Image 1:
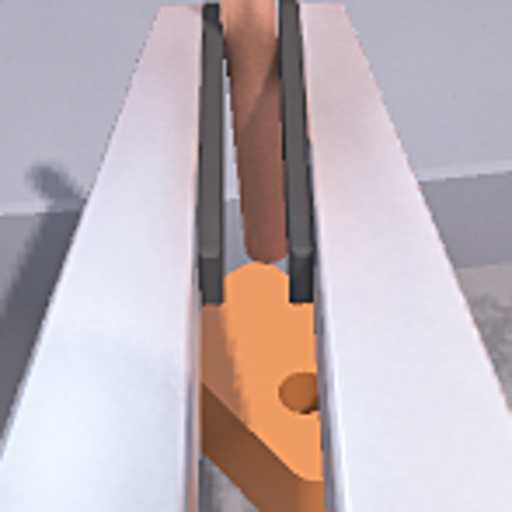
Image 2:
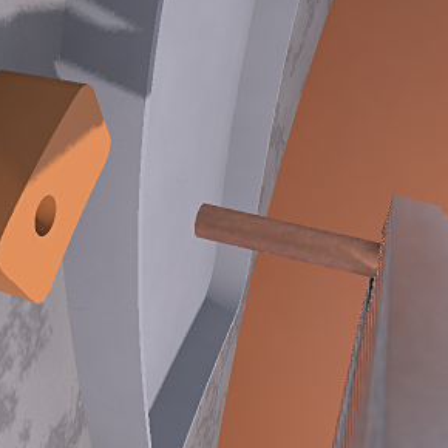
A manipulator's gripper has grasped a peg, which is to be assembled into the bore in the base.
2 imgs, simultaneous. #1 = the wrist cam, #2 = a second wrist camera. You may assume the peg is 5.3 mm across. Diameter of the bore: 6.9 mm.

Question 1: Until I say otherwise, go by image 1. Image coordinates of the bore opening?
(304, 392)
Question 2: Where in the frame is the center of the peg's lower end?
(267, 246)
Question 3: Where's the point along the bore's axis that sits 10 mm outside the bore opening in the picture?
(305, 348)
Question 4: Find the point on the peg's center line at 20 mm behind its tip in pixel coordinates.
(258, 131)
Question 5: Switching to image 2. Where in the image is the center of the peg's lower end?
(201, 220)
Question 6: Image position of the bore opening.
(45, 215)
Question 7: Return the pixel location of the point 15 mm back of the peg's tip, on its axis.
(294, 241)
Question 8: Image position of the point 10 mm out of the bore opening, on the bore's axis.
(95, 229)
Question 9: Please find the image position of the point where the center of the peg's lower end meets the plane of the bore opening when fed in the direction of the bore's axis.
(53, 184)
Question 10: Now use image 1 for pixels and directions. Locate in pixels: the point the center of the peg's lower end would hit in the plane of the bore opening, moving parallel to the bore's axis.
(268, 377)
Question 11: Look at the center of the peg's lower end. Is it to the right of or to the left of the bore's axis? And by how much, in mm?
5 mm left
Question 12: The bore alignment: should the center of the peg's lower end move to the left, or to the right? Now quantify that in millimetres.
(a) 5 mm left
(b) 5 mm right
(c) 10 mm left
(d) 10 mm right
b
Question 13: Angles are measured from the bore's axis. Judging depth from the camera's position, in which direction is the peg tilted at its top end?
Toward the camera's position
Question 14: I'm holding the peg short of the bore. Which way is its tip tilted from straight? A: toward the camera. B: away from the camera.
B
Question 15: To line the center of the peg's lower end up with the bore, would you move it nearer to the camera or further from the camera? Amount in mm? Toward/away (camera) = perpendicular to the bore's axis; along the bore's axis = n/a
2 mm nearer
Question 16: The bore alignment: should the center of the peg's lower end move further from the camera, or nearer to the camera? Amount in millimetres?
2 mm nearer
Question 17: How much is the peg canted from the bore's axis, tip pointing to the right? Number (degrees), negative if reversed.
2
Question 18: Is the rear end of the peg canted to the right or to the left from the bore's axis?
left
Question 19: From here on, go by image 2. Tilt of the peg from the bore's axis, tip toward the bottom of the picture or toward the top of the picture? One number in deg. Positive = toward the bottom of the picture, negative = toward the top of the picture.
0
